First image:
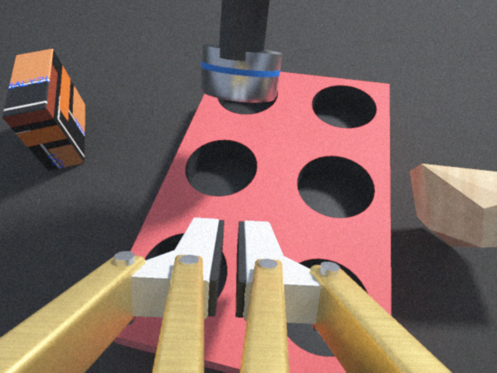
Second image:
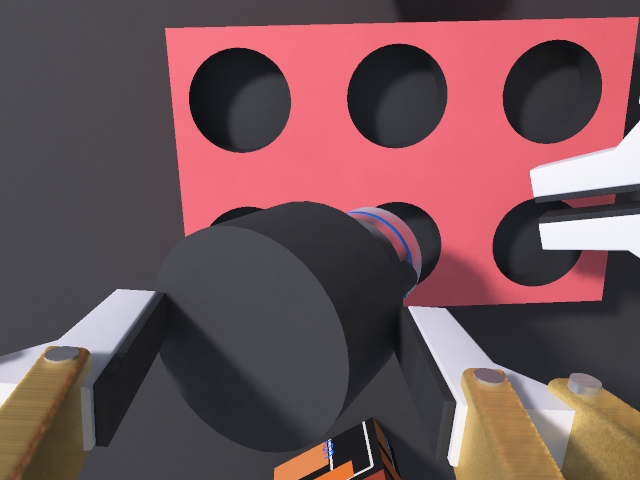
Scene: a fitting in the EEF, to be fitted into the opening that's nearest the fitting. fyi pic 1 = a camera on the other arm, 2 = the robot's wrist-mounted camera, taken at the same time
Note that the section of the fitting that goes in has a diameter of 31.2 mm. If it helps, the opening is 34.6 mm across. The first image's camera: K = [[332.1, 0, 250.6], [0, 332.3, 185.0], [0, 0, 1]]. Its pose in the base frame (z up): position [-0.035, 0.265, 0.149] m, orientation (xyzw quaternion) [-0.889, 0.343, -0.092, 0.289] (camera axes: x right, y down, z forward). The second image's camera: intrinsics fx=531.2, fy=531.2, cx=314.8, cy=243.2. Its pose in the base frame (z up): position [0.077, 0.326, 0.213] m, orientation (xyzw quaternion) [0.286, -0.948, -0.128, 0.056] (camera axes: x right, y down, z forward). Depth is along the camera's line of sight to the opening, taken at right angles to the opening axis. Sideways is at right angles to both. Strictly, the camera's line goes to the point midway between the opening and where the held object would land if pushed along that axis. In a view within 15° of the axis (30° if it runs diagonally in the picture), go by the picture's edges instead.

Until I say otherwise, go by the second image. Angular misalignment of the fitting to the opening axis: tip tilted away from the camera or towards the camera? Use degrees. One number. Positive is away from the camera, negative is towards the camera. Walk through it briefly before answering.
Tip at [373, 256]
50 mm back along its center line: [287, 312]
If it were straight, that would be at [405, 325]
The difference has a component of 54.6 px towards the camera
At about 4.23 px/mm, that's 54.6 / 4.23 = 12.9 mm
Its back end leans asin(12.9 / 50) = 15° that way, so its tip points away from the camera
=> +15
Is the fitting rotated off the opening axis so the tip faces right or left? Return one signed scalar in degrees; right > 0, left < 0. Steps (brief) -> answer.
Tip at [373, 256]
50 mm back along its center line: [287, 312]
If it were straight, that would be at [405, 325]
The difference has a component of 99.0 px left
At about 4.52 px/mm, that's 99.0 / 4.52 = 21.9 mm
Its back end leans asin(21.9 / 50) = 26° that way, so its tip points right
=> +26
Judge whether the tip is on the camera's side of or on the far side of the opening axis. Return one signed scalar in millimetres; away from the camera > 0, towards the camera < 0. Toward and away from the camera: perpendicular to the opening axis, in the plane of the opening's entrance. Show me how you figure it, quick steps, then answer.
The second image: tip at [373, 256], opening at [394, 247]
The first image: tip at [238, 94], opening at [221, 166]
Let g be the gap along the axis, d the offset away from the second image's camera, and s the offset to the right in the second image
s ≈ -7.6 mm
In the second image it looks -1.1 mm out along the axis: 0.33 g + 0.94 d + 0.05 s = -1.1
In the first image it looks 28.0 mm out along the axis: 0.63 g - 0.06 d - 0.77 s = 28.0
Solving: g = 33.9 mm, d = -12.7 mm
=> -12.7
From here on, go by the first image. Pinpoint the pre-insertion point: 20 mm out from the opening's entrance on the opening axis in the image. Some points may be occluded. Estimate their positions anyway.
[216, 137]
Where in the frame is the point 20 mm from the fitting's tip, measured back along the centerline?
[243, 41]
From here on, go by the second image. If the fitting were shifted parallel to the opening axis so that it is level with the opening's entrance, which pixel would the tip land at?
[360, 229]
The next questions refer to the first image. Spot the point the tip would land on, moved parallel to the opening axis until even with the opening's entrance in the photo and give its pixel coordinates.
[243, 149]
